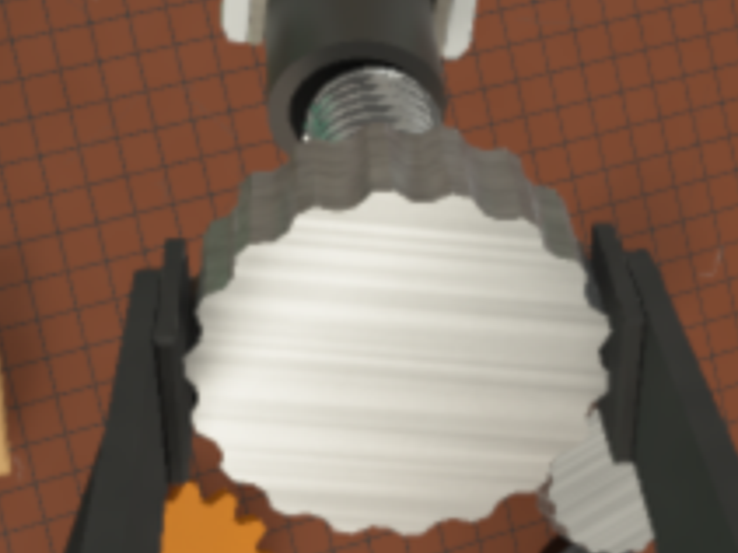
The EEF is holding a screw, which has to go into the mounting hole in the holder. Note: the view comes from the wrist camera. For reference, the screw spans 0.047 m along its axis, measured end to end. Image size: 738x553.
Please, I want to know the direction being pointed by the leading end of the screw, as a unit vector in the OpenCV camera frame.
[-0.06, -0.48, 0.87]
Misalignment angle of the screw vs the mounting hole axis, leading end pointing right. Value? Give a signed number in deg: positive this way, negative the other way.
0
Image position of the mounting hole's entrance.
[357, 111]
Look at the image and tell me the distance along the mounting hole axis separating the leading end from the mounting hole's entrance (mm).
2.7 mm
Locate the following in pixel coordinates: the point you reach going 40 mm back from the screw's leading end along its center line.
[394, 330]
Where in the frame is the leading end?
[372, 125]
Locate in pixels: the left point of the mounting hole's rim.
[288, 118]
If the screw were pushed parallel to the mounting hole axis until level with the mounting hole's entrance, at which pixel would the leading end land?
[370, 110]
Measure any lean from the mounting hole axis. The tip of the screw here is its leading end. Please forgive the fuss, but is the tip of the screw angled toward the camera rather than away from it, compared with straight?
No
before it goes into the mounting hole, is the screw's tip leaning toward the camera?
no
